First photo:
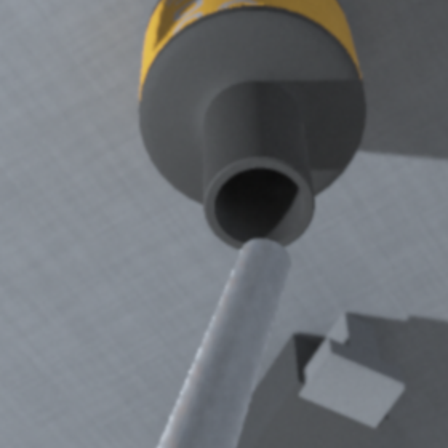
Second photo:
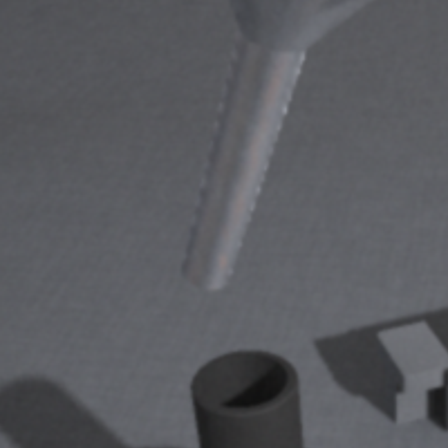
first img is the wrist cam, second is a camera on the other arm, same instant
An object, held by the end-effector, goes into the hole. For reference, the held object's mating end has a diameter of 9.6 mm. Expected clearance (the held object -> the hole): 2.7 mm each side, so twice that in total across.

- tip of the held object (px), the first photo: (266, 258)
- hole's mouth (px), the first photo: (259, 207)
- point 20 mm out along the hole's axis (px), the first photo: (264, 273)
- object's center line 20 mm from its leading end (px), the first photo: (230, 356)
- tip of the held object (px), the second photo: (205, 274)
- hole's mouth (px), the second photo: (244, 380)
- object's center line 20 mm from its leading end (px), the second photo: (235, 166)
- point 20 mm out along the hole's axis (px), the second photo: (233, 282)
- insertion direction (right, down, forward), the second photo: [0.04, 0.82, 0.58]
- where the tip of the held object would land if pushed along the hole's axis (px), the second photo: (221, 395)
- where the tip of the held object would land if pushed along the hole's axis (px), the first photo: (259, 178)
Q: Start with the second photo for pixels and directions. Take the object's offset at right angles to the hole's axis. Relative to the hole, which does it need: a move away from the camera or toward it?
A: away
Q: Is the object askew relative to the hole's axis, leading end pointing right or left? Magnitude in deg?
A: left, 18.9°
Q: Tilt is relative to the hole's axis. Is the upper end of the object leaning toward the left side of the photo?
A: No
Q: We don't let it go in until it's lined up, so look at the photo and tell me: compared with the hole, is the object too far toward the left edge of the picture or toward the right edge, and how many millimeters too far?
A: Toward the left edge, 4 mm
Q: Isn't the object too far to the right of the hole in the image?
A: No
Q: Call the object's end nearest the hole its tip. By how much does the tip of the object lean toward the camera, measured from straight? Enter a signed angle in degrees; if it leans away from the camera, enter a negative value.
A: -6.3°
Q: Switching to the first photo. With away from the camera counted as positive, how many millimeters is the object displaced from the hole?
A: -5 mm
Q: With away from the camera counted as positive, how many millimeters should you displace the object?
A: 5 mm
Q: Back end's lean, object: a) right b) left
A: b
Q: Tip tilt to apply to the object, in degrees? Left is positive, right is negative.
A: +17.2°
